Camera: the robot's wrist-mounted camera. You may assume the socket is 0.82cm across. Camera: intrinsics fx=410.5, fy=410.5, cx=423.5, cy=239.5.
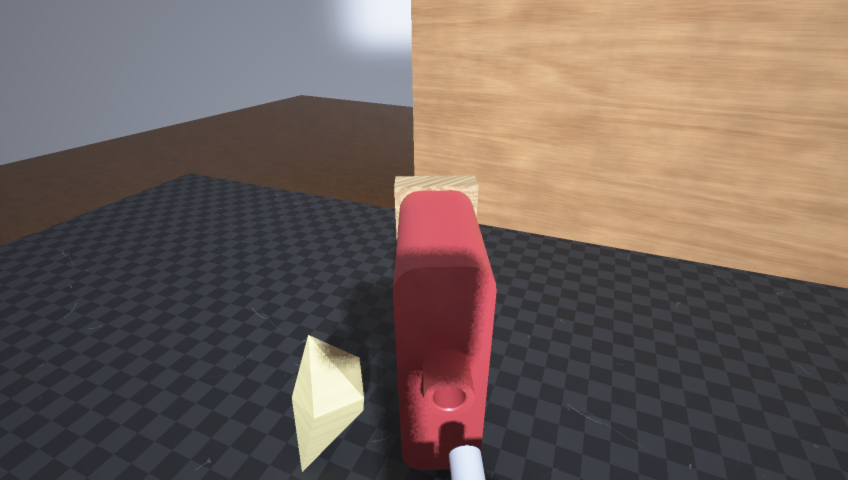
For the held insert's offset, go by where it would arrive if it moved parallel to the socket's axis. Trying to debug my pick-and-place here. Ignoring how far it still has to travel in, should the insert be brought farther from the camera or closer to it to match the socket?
Closer
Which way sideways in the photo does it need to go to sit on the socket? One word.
left
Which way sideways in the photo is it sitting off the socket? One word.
right
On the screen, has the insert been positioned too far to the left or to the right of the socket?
It has been positioned too far to the right.
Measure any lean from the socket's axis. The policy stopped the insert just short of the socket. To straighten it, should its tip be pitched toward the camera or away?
Its tip should be pitched away from the camera.
